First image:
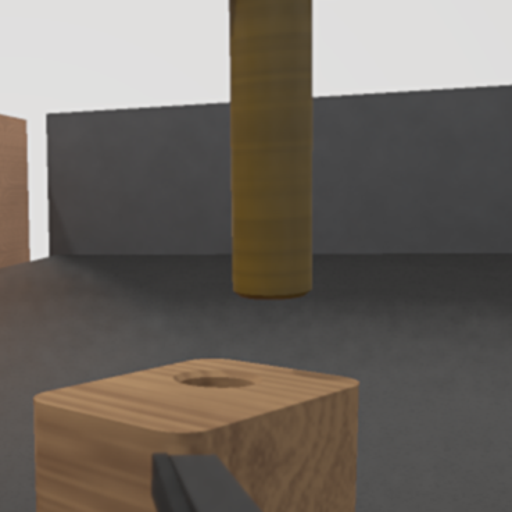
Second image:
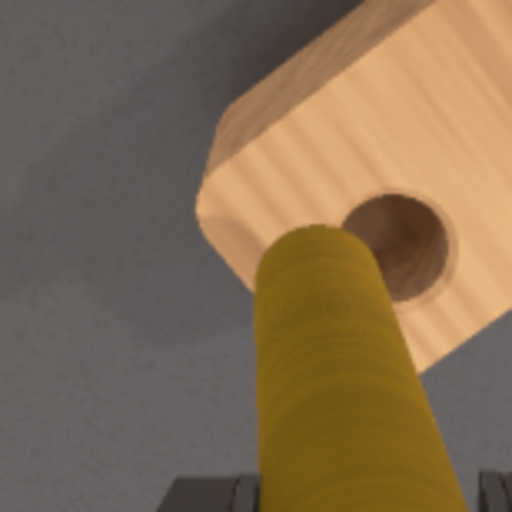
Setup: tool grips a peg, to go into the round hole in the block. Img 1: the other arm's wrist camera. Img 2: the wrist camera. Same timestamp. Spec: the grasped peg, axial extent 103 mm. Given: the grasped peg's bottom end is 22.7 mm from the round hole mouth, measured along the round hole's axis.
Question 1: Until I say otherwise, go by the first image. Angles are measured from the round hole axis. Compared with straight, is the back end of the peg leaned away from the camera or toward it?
Toward the camera
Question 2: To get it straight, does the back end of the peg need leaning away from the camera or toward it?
Away from the camera
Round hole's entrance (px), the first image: [217, 378]
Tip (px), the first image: [272, 294]
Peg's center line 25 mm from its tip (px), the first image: [271, 199]
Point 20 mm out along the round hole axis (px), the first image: [217, 305]
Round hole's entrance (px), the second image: [392, 252]
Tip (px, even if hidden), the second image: [317, 283]
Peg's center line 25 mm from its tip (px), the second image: [327, 335]
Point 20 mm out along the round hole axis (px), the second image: [402, 290]
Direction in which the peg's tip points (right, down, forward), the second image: [-0.07, -0.30, 0.95]
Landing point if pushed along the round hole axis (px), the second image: [314, 240]
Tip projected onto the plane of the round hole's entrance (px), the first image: [270, 378]
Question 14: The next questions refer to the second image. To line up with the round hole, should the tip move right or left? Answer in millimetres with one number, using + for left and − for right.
-13.4
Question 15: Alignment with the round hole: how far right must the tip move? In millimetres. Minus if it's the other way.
+13.4
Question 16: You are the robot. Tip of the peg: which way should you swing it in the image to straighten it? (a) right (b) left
a
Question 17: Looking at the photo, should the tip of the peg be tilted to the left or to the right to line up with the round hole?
To the right.
